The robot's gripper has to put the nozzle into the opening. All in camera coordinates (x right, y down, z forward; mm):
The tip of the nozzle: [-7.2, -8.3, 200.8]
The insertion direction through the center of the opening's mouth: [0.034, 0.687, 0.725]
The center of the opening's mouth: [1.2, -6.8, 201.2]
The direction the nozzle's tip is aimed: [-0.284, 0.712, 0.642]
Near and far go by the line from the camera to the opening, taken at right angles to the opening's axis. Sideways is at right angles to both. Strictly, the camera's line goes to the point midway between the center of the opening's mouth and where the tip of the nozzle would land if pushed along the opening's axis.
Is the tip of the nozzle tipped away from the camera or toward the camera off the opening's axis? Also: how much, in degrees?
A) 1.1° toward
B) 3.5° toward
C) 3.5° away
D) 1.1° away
B

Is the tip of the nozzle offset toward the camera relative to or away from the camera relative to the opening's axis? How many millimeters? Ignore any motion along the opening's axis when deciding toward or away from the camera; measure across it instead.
1.3 mm away

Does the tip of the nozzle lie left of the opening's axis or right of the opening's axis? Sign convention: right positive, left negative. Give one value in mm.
-8.3

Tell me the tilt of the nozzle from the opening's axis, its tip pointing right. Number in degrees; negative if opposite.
-18.7
